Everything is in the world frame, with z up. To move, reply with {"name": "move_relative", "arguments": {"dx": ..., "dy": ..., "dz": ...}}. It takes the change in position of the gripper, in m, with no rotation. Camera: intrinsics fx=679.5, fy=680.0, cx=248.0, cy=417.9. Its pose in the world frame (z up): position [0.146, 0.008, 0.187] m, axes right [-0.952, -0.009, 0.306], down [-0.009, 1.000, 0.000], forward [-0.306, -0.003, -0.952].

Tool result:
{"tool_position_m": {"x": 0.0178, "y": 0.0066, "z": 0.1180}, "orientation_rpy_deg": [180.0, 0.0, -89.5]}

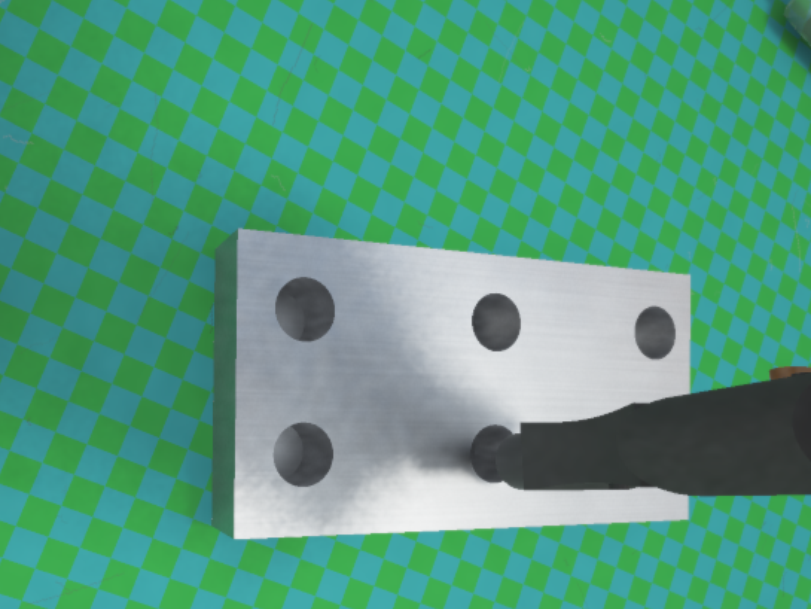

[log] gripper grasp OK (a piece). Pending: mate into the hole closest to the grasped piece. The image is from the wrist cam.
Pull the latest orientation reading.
[180.0, 0.0, -89.5]

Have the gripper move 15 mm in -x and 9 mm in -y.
{"name": "move_relative", "arguments": {"dx": -0.0150, "dy": -0.0090, "dz": 0.0000}}
